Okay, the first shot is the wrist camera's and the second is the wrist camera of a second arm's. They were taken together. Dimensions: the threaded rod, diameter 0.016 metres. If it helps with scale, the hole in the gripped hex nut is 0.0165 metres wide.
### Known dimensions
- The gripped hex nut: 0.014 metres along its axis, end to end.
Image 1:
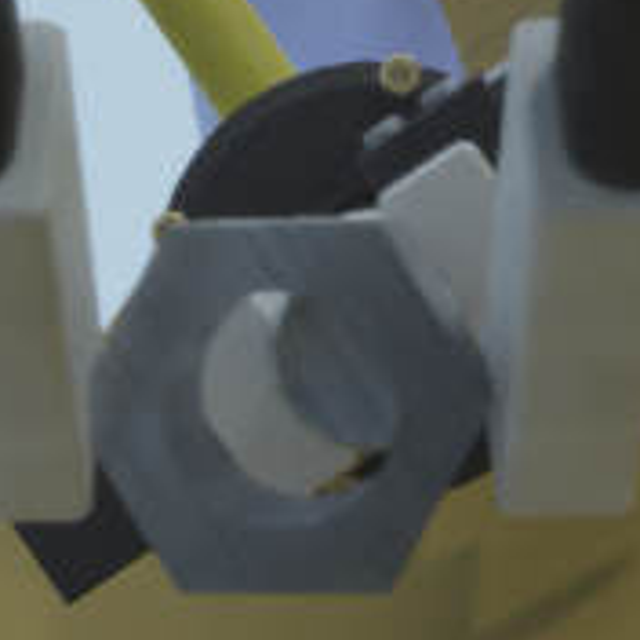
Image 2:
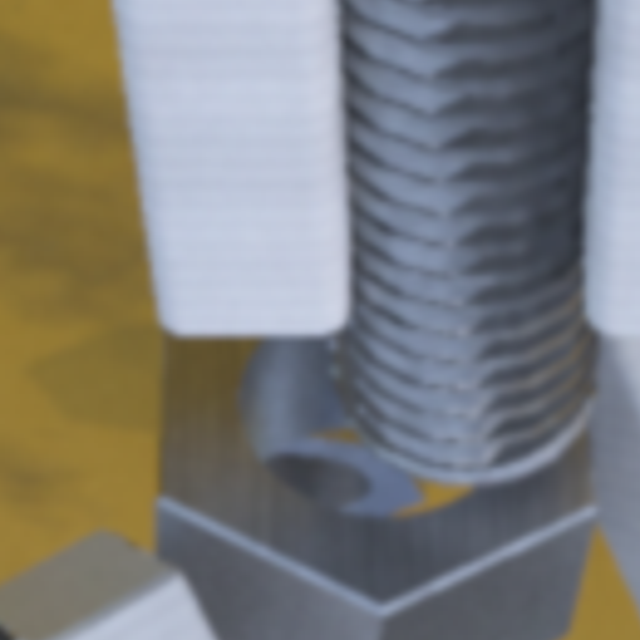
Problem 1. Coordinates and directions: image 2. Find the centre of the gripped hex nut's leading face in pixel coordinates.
(377, 402)
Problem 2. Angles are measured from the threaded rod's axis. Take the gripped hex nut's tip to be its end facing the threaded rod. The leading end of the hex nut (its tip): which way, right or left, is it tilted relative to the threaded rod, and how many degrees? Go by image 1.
Right, 7°
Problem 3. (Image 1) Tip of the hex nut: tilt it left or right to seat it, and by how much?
Left by 7°
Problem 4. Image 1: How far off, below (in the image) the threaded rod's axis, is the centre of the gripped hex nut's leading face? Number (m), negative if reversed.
0.0027
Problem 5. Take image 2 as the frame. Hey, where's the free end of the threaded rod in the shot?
(467, 380)
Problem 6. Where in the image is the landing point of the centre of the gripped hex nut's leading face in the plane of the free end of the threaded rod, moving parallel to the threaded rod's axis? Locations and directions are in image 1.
(309, 386)
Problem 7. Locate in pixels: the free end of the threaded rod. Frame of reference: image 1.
(369, 351)
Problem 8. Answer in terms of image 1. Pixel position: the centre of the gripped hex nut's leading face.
(308, 389)
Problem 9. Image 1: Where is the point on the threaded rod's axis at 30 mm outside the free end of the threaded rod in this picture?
(365, 390)
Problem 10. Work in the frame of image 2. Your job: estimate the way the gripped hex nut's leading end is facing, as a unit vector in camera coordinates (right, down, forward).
[0.13, -0.67, -0.73]
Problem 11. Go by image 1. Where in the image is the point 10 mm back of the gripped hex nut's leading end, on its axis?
(286, 404)
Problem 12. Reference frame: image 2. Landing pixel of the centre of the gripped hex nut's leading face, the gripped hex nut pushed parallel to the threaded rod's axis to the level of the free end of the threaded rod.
(376, 384)
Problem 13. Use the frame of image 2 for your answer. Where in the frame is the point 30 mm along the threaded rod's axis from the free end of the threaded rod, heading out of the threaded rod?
(466, 634)
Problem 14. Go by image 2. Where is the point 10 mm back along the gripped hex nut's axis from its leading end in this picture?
(364, 499)
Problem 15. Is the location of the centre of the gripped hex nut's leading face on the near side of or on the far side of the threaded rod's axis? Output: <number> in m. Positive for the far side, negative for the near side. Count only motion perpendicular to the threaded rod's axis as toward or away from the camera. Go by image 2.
-0.0002
